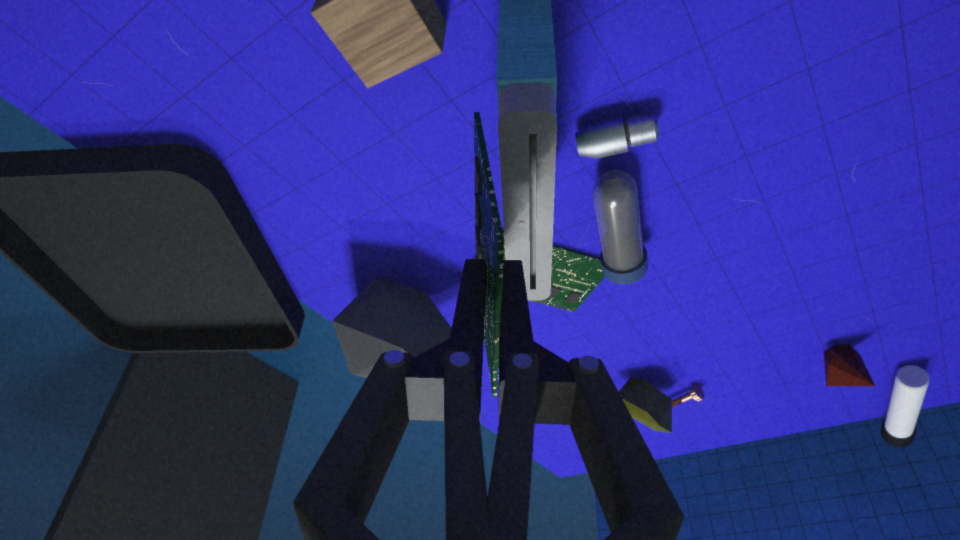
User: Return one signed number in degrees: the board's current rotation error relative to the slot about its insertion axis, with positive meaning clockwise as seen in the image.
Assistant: 4
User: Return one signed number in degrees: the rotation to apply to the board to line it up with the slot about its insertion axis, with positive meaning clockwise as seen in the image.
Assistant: -4
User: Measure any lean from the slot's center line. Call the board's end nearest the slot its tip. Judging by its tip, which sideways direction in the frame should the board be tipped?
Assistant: Right
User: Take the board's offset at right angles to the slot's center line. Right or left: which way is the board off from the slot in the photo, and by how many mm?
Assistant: Left, 19.0 mm
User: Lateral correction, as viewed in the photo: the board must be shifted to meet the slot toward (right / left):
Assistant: Right
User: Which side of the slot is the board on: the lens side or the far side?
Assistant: the lens side
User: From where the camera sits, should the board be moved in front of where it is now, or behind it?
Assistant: behind
